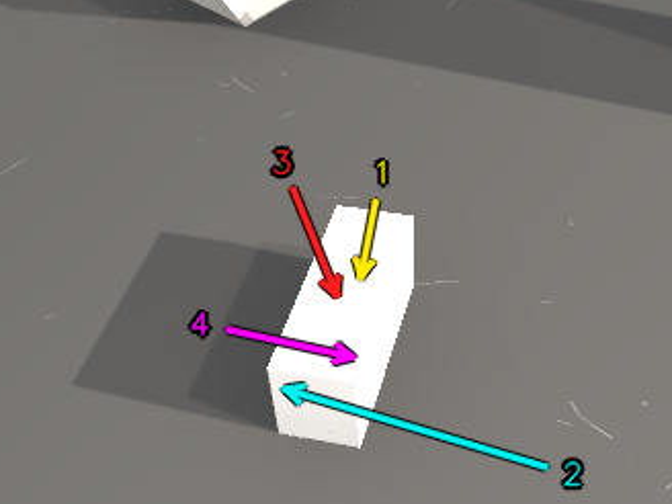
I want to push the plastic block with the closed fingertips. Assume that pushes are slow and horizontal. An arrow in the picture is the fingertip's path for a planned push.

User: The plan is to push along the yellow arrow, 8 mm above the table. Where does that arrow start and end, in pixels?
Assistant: From (375, 201) to (360, 276)

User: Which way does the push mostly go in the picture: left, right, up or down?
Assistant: down

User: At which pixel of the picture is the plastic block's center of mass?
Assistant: (347, 321)

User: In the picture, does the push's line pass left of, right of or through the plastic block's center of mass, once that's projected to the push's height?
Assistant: Through it

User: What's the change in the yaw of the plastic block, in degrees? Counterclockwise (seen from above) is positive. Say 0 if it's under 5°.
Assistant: 0
